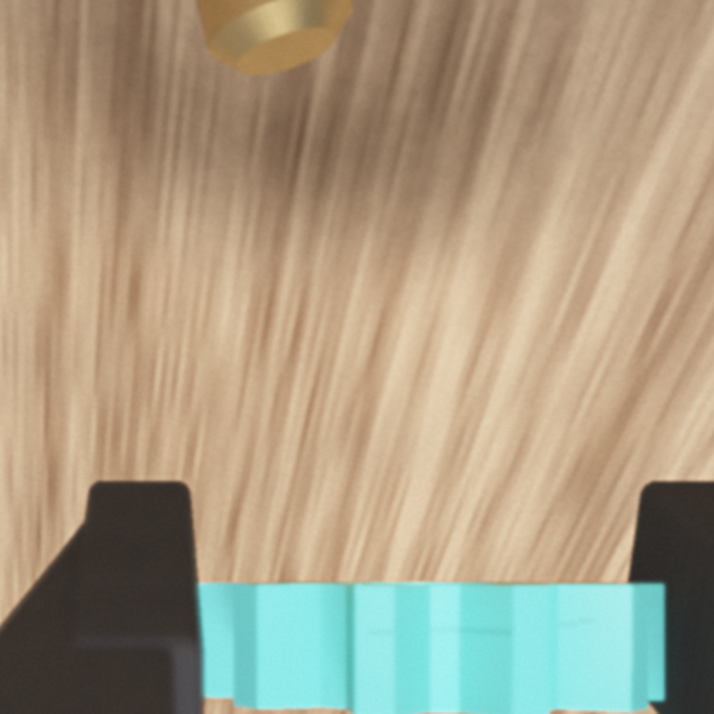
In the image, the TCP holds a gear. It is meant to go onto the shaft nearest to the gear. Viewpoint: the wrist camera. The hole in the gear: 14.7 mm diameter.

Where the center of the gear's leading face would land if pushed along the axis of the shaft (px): (285, 58)
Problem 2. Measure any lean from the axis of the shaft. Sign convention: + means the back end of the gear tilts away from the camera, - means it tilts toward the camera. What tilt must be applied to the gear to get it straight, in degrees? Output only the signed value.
+3
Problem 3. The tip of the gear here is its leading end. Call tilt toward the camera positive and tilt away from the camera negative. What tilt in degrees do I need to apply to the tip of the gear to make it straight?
+3°
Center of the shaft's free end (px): (286, 52)
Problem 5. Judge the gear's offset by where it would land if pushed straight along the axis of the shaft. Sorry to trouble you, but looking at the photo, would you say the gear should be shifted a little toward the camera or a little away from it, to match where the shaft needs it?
toward
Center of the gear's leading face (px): (419, 583)
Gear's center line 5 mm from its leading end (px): (419, 641)
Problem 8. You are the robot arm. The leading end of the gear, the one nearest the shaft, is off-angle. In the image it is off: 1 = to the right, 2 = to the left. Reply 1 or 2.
1
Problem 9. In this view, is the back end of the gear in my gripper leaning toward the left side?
Yes
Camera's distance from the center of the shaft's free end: 12.2 cm
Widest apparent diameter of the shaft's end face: 103 px
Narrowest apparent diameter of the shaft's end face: 35 px
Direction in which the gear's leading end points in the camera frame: [0.00, -1.00, -0.01]
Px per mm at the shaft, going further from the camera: 4.1
